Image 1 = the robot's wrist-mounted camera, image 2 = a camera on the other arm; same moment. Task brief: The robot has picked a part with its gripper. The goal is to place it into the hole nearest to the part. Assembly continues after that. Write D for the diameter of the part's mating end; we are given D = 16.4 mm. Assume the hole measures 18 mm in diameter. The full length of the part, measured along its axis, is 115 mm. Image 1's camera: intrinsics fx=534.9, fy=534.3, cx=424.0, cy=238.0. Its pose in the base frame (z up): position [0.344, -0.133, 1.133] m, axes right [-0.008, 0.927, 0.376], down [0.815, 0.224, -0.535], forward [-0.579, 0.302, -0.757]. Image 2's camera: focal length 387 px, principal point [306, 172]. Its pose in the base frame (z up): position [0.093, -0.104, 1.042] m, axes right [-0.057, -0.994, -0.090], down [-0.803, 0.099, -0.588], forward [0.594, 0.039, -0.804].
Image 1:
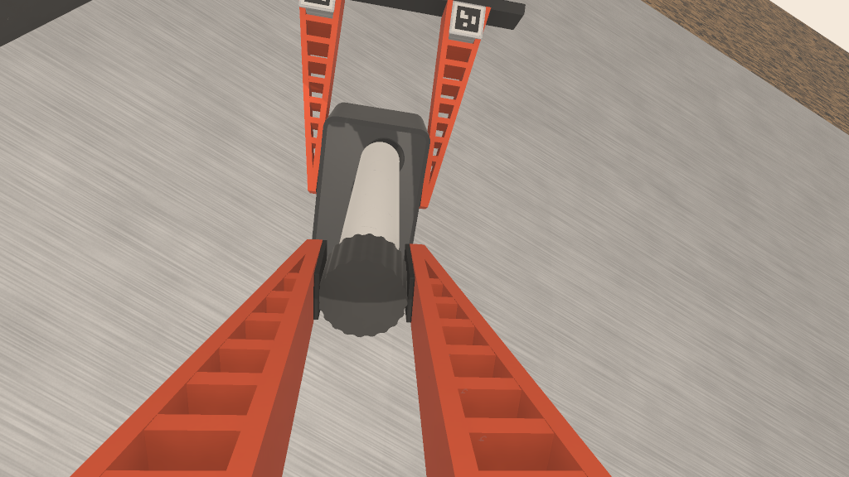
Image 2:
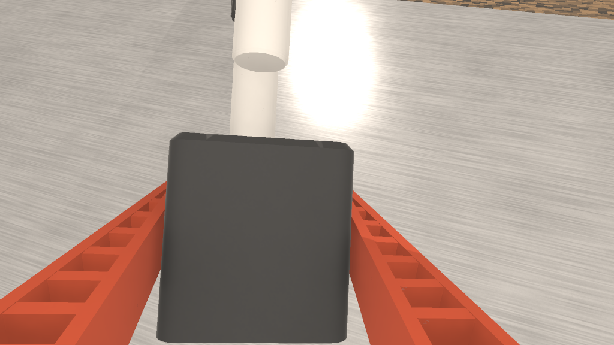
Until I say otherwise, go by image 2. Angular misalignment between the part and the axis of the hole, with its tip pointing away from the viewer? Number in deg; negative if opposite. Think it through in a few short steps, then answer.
Tip at [260, 63]
10 mm back along its center line: [262, 30]
If it were straight, that would be at [262, 29]
The difference has a component of 0.8 px away from the viewer
At about 1.42 px/mm, that's 0.8 / 1.42 = 0.6 mm
Its tail end leans asin(0.6 / 10) = 3° that way, so its tip points toward the viewer
=> -3
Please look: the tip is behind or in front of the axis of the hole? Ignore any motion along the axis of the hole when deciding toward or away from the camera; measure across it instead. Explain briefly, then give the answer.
Image 2: tip at [260, 63], hole at [249, 142]
Image 1: tip at [380, 160], hole at [383, 158]
Let g be the gap along the axis, d the offset away from image 2's camera, and s the offset to the right in image 2
s ≈ 1.9 mm
In image 2 it looks 23.3 mm out along the axis: 0.99 g - 0.13 d = 23.3
In image 1 it looks 0.9 mm out along the axis: 0.22 g + 0.97 d - 0.07 s = 0.9
Solving: g = 23.0 mm, d = -4.1 mm
=> In front
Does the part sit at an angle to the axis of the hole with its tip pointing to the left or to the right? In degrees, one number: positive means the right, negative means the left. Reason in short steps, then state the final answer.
Tip at [260, 63]
10 mm back along its center line: [262, 30]
If it were straight, that would be at [262, 29]
The difference has a component of 0.5 px to the right
At about 3.44 px/mm, that's 0.5 / 3.44 = 0.1 mm
Its tail end leans asin(0.1 / 10) = 1° that way, so its tip points to the left
=> -1
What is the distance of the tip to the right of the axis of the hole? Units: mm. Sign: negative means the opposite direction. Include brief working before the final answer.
Tip at [260, 63], hole at [249, 142]
Gap along the axis ≈ 23.0 mm
Pushed straight in, it lands at [255, 141]
Its miss has a component of 6.6 px to the right
Scale that way ≈ 3.45 px/mm
Offset = 6.6 / 3.45 = 1.9 mm
=> 1.9
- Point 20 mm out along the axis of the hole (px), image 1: [383, 168]
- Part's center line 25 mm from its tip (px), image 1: [377, 178]
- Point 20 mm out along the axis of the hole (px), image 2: [252, 76]
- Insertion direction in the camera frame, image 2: [-0.05, 1.00, -0.06]
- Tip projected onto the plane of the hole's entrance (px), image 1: [380, 149]
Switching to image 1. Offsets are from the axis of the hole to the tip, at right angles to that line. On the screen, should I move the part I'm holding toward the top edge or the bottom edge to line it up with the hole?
bottom
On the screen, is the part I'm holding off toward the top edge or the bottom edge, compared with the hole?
top
